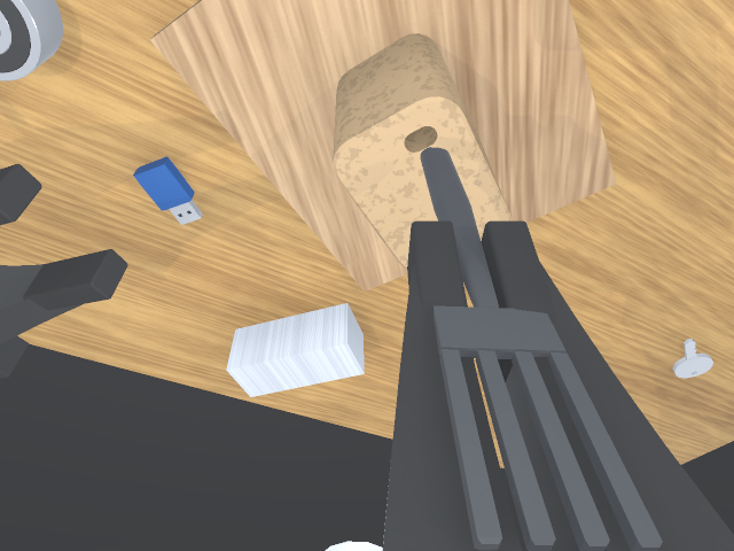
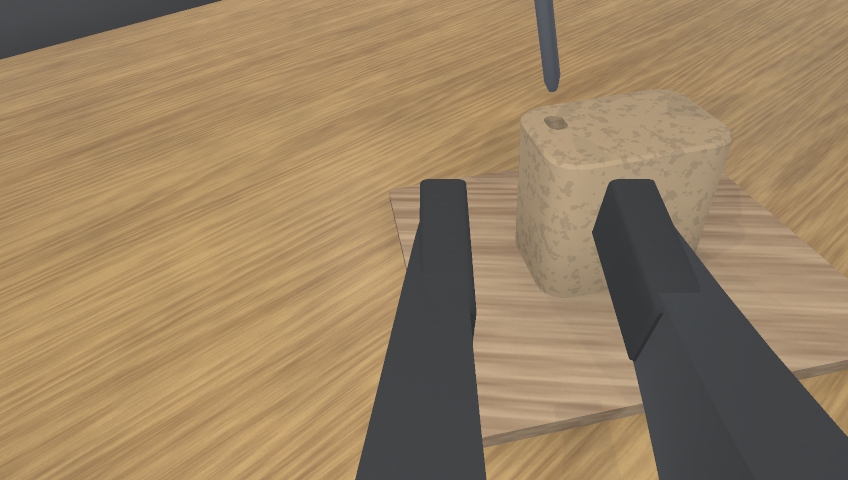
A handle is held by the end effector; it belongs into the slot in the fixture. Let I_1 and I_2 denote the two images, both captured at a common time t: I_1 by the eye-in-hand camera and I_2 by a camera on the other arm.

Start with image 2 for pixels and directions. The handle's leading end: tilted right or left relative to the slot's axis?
Right

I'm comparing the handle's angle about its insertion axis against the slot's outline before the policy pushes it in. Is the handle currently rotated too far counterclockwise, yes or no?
No.

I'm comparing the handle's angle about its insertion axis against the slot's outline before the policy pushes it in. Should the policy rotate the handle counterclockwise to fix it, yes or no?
Yes.

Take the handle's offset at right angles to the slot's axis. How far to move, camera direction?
2.6 mm toward the camera.
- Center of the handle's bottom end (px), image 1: (433, 152)
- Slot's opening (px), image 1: (420, 139)
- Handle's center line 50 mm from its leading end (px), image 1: (460, 230)
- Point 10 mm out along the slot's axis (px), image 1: (424, 155)
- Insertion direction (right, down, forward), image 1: [-0.03, -0.69, 0.72]
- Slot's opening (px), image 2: (555, 122)
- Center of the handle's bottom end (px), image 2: (553, 88)
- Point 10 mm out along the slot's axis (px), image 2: (558, 97)
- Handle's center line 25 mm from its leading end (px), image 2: (545, 18)
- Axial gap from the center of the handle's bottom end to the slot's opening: 12.0 mm
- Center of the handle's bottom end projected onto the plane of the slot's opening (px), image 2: (550, 119)
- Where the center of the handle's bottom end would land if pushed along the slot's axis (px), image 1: (428, 133)
